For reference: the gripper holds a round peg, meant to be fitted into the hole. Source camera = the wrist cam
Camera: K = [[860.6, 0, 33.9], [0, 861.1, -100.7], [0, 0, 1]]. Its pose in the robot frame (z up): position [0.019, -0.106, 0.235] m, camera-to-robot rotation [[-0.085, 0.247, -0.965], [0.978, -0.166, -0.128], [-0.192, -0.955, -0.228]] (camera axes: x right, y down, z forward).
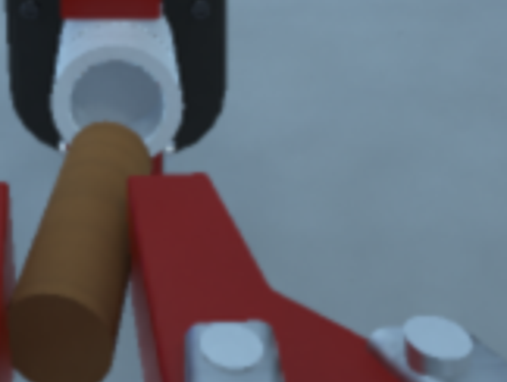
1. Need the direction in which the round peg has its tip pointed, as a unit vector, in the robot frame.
[-0.99, 0.14, -0.04]
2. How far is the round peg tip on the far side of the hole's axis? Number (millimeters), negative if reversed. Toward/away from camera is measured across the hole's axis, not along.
+2
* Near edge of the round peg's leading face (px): [109, 121]
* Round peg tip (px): [109, 159]
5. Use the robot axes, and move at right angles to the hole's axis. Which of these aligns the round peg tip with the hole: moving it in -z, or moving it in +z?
+z
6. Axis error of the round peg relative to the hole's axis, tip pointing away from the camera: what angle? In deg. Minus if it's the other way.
-1
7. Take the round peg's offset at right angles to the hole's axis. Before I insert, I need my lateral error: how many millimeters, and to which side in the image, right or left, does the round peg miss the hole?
1 mm, left
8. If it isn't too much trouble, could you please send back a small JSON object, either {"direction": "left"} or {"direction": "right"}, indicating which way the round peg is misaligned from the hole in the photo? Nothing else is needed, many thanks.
{"direction": "left"}
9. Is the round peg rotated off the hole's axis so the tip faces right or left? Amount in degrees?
Right, 8 degrees
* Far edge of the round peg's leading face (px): [109, 196]
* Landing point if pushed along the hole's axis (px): [109, 120]
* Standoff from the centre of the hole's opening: 11 mm
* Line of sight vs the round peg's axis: 32 degrees
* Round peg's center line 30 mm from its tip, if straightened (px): [107, 318]
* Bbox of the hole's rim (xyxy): [70, 62, 163, 148]
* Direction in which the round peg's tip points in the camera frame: [0.23, -0.23, 0.94]
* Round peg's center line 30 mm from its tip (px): [63, 318]
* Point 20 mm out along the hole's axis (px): [117, 181]
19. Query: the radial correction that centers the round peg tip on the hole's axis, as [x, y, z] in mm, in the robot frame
[-0.1, 1.3, 2.1]
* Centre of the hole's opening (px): [116, 106]
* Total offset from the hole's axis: 3 mm
